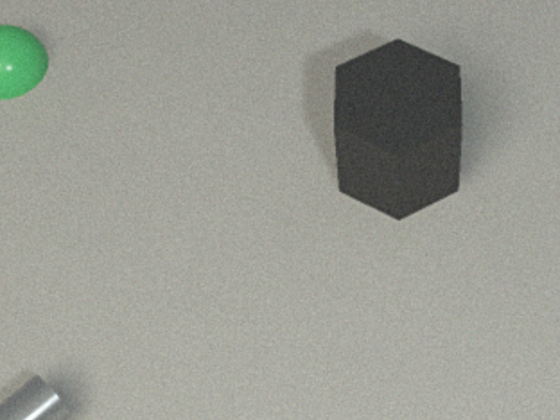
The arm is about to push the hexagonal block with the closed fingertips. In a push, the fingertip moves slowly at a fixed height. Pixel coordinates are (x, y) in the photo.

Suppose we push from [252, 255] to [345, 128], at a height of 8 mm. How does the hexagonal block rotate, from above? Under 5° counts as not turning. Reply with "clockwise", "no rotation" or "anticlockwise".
clockwise
